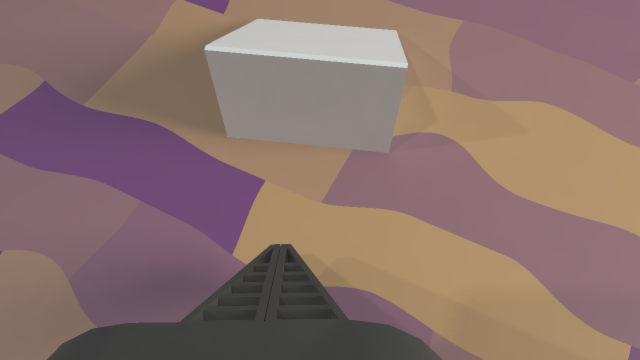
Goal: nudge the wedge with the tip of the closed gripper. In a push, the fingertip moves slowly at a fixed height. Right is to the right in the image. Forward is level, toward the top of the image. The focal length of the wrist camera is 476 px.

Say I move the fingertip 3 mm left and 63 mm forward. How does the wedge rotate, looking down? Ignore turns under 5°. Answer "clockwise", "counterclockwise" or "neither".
clockwise
